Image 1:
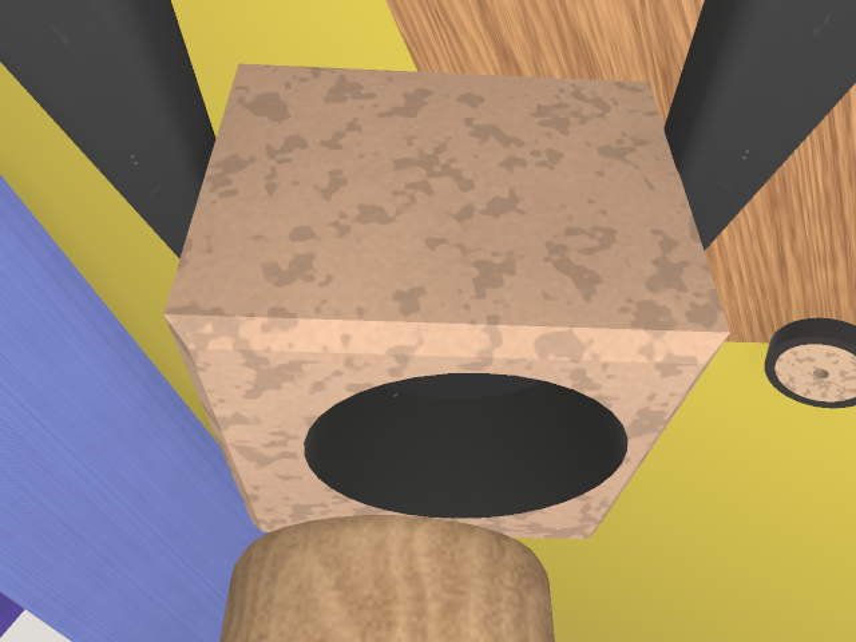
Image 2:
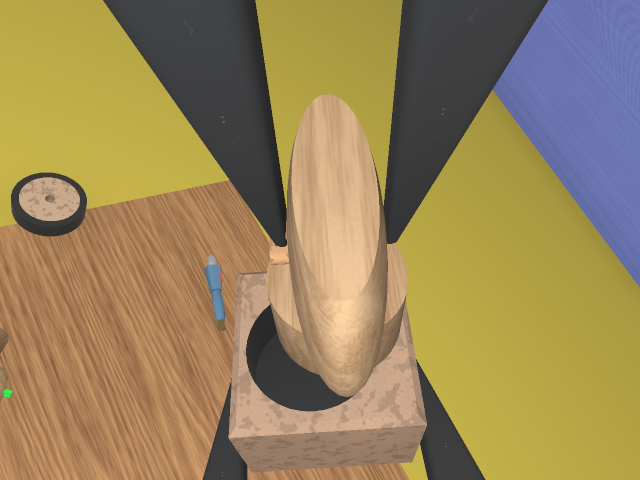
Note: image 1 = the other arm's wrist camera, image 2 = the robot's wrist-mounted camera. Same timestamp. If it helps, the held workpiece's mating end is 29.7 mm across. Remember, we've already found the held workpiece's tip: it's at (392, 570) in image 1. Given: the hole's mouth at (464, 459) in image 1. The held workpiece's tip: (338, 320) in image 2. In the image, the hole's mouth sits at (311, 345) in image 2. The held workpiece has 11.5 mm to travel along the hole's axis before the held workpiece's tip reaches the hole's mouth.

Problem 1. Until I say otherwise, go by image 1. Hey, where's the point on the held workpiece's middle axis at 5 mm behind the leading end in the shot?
(389, 625)
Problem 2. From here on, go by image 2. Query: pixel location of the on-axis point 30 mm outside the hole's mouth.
(302, 285)
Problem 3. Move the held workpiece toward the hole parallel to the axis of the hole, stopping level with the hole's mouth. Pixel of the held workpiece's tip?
(338, 341)
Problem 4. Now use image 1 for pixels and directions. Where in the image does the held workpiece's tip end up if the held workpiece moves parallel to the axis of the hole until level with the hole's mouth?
(396, 460)
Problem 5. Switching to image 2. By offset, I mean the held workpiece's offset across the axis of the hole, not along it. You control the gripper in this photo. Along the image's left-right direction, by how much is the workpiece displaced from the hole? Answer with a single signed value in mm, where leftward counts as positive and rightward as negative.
-7.3 mm
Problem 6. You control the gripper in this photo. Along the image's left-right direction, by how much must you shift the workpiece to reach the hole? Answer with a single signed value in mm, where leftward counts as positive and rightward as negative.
+7.3 mm
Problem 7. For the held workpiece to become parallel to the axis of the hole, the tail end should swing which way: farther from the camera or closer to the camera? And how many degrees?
0 degrees
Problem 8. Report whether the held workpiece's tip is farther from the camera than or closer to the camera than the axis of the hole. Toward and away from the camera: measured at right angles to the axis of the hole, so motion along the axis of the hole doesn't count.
farther
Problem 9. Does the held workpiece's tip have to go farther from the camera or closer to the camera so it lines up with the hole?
closer
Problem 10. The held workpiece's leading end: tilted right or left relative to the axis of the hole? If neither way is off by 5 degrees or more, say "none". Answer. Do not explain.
none
